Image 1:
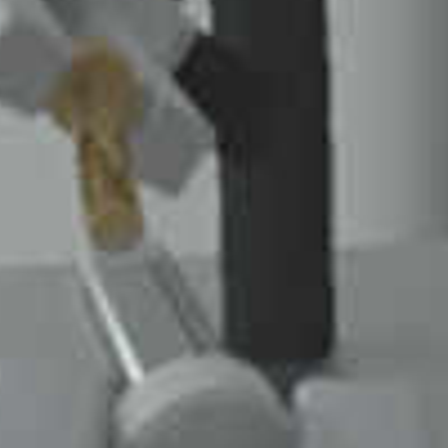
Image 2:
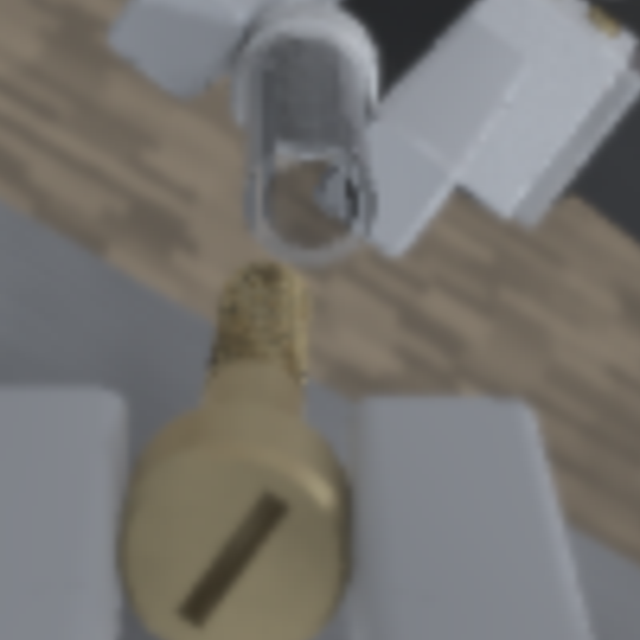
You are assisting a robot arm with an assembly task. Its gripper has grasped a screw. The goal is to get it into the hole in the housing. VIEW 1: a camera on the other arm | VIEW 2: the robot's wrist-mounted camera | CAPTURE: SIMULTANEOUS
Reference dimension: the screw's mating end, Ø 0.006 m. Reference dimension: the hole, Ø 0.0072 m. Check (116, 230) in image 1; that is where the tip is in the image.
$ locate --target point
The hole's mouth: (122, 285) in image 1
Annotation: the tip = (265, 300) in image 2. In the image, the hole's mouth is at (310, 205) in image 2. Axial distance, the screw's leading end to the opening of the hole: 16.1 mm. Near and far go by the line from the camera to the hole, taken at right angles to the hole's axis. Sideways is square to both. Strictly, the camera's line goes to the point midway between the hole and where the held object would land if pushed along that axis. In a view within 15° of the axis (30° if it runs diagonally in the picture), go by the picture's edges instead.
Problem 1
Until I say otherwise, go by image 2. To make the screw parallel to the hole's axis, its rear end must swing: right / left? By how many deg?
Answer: right, 2 deg
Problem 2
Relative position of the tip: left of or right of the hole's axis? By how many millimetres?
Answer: left, 3.3 mm
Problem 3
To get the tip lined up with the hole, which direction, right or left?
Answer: right
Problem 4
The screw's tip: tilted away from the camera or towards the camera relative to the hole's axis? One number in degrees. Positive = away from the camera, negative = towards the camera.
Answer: 8
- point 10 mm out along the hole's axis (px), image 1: (100, 240)
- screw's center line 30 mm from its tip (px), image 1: (94, 109)
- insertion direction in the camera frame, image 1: [0.24, 0.36, -0.90]
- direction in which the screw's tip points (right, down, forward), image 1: [0.13, 0.45, -0.89]
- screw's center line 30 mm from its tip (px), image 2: (242, 480)
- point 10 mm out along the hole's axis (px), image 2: (313, 262)
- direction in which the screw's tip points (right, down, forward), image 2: [0.06, -0.24, 0.97]
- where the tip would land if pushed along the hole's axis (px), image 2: (265, 204)
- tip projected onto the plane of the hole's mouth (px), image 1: (152, 301)
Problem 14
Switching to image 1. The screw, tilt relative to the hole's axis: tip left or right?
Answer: left
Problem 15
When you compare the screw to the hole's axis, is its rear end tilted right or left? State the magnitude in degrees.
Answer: right, 8 deg
